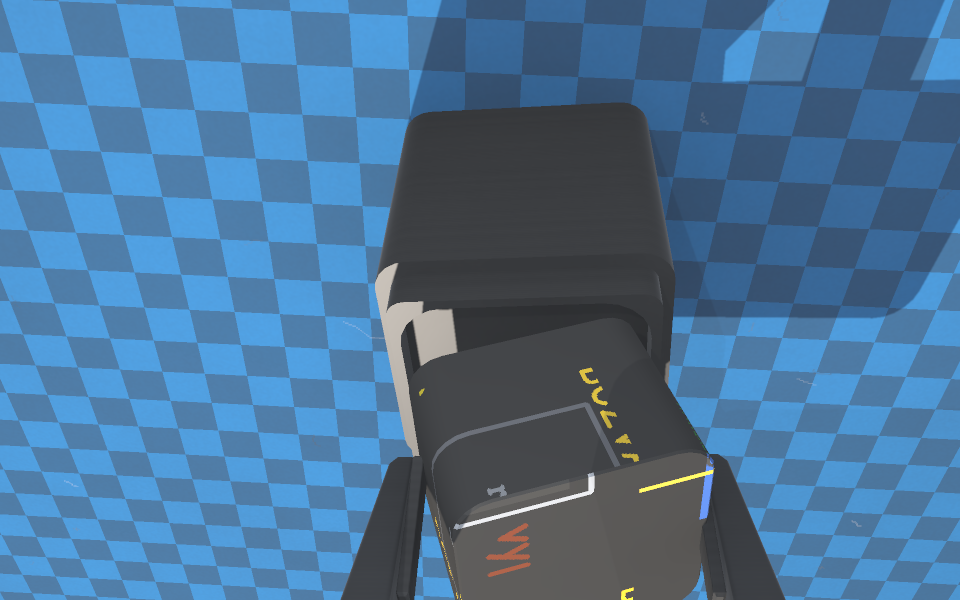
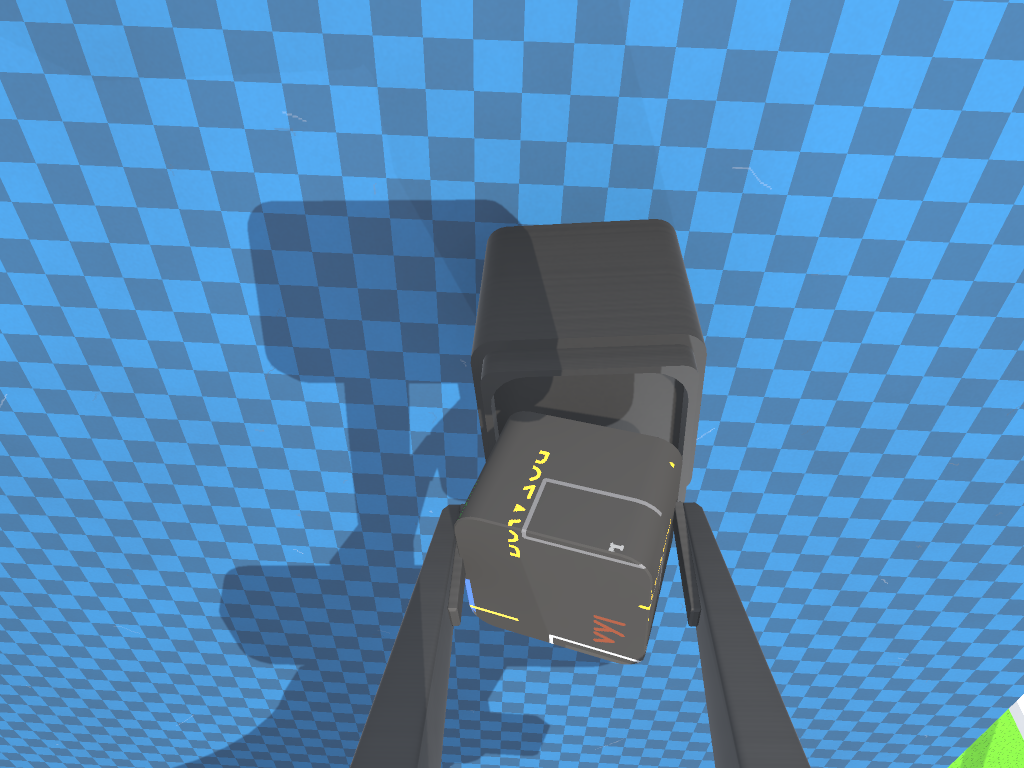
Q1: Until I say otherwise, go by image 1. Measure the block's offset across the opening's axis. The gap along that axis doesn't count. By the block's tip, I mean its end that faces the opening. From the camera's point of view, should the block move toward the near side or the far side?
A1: Toward the far side.
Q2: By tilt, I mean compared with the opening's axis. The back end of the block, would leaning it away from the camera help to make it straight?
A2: Yes
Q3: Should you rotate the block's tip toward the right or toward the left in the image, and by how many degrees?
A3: Toward the right, 18°
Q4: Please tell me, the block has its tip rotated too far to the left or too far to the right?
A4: Too far to the left.
